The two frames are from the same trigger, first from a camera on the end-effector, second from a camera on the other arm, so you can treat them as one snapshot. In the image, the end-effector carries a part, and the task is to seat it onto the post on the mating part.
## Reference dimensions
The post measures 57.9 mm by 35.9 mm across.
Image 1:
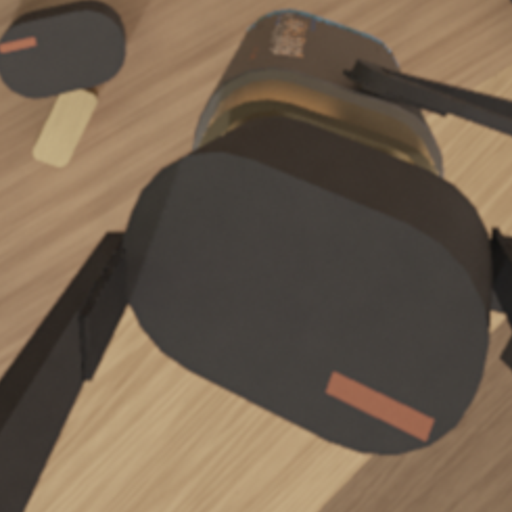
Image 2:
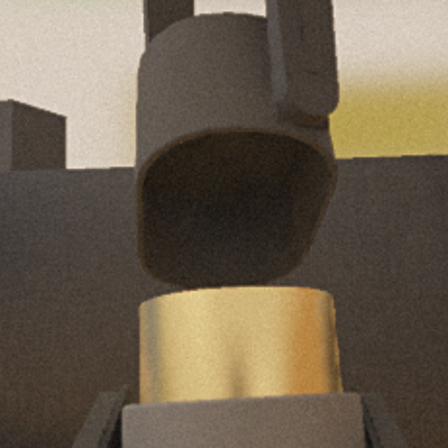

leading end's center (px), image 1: (335, 233)
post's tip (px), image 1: (318, 193)
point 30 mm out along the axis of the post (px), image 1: (318, 261)
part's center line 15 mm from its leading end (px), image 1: (315, 264)
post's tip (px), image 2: (230, 314)
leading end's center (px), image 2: (230, 224)
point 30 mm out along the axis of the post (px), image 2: (223, 177)
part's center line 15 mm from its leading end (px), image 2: (225, 168)
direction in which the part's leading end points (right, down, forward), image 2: [0.08, 0.83, -0.55]
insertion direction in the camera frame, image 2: [0.05, 0.95, -0.30]
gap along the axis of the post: 18.1 mm
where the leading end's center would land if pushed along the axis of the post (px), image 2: (234, 311)
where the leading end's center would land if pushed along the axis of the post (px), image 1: (333, 195)
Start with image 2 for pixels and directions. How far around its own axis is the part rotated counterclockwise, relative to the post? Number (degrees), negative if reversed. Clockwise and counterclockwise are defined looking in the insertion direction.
2
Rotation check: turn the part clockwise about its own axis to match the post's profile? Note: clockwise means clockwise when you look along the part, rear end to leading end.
yes
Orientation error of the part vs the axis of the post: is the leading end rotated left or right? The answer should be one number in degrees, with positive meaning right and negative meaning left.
1
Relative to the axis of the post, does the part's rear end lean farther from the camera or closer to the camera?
farther
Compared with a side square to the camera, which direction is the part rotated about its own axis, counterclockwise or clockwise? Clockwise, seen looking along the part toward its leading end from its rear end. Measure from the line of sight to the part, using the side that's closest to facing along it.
counterclockwise
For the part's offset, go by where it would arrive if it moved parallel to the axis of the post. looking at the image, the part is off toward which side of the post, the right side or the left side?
the right side
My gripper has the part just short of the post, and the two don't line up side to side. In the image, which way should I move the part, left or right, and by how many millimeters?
Left, 0.9 mm
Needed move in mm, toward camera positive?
-3.5 mm
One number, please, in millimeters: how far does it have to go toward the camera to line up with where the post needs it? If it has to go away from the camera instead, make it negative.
-3.5 mm
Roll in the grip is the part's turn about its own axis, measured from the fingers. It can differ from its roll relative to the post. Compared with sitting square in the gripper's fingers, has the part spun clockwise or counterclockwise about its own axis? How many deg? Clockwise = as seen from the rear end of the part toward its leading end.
17° clockwise
